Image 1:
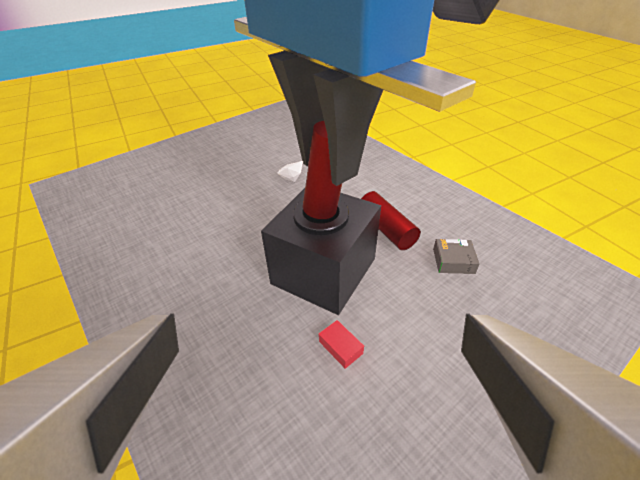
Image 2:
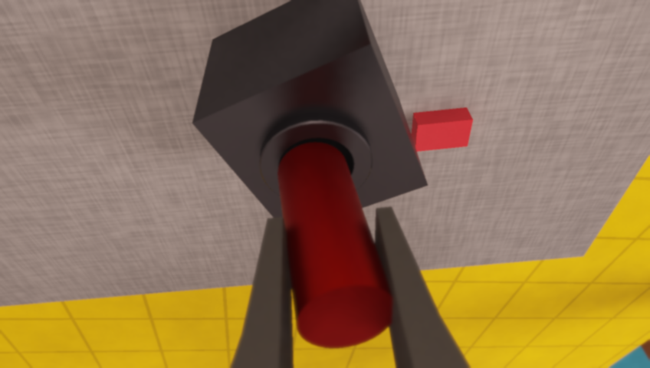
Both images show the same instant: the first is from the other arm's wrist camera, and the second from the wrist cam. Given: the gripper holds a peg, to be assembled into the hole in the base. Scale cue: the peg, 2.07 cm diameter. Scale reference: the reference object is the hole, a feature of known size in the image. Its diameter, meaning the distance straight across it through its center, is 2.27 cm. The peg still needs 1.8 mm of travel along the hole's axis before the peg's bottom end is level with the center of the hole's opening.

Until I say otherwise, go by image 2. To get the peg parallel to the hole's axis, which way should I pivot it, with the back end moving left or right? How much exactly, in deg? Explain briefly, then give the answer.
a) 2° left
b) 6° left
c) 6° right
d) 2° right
Tip at [312, 172]
50 mm back along its center line: [346, 314]
If it were straight, that would be at [323, 333]
The difference has a component of 23.3 px right
At about 4.78 px/mm, that's 23.3 / 4.78 = 4.9 mm
Its back end leans asin(4.9 / 50) = 6° that way, so its tip points left
Answer: b

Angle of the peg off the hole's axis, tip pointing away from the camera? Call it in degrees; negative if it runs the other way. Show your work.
Tip at [312, 172]
50 mm back along its center line: [346, 314]
If it were straight, that would be at [323, 333]
The difference has a component of 14.5 px closer to the camera
At about 2.25 px/mm, that's 14.5 / 2.25 = 6.4 mm
Its back end leans asin(6.4 / 50) = 7° that way, so its tip points farther from the camera
Answer: 7

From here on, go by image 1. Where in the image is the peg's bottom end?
[319, 208]

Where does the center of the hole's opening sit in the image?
[321, 211]

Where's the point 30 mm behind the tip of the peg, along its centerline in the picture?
[327, 165]

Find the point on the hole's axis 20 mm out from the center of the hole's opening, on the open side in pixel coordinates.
[320, 183]

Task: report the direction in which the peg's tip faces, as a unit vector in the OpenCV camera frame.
[-0.14, 0.72, 0.68]

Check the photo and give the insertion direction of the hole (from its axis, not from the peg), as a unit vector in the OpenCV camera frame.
[0.02, 0.72, 0.69]

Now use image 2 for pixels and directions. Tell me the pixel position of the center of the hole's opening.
[316, 167]

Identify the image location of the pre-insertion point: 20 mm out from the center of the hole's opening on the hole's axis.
[320, 218]

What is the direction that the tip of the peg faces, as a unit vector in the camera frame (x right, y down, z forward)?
[-0.16, -0.60, 0.78]

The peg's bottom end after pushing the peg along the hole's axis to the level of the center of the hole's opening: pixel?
[312, 168]

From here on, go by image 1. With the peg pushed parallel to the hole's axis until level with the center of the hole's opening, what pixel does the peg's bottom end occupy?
[319, 210]

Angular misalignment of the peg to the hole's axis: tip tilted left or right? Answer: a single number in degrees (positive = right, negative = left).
-9

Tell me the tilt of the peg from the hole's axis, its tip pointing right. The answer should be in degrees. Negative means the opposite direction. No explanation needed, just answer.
-9
